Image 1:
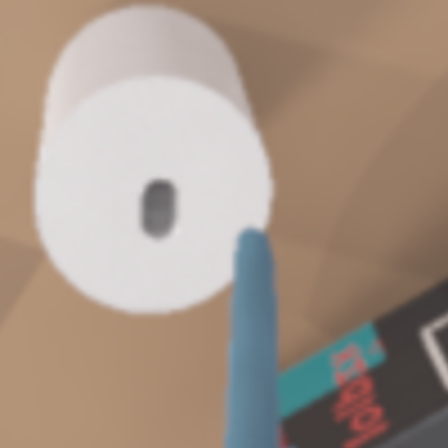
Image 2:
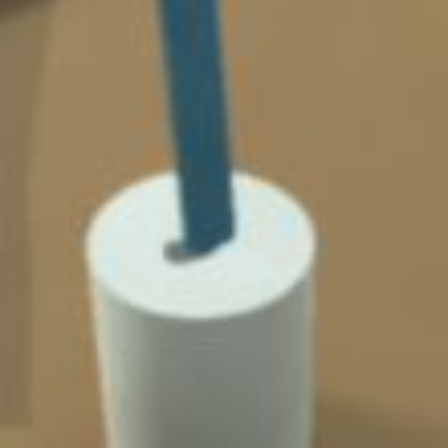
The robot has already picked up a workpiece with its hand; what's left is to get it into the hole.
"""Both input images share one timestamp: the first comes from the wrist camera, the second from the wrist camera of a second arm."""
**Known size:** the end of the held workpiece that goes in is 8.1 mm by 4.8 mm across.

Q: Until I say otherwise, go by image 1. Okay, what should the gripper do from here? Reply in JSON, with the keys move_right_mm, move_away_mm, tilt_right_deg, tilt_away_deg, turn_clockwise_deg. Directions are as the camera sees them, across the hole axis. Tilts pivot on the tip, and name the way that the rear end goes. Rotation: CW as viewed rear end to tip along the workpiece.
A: {"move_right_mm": -11.8, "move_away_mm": -4.5, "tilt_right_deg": 6, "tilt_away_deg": 1, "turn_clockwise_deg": 16}
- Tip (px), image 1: (255, 256)
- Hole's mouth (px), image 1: (159, 209)
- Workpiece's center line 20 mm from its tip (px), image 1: (254, 324)
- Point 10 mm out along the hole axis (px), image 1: (162, 236)
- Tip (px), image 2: (210, 240)
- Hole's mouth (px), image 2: (190, 248)
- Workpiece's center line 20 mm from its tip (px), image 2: (197, 112)
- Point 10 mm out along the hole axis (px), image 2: (187, 194)
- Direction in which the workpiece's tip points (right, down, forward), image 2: [0.03, 0.74, 0.67]
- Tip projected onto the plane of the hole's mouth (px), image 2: (212, 304)
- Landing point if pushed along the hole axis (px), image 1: (246, 222)
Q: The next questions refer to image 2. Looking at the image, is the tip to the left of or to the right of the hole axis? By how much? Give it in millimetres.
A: 2.9 mm right
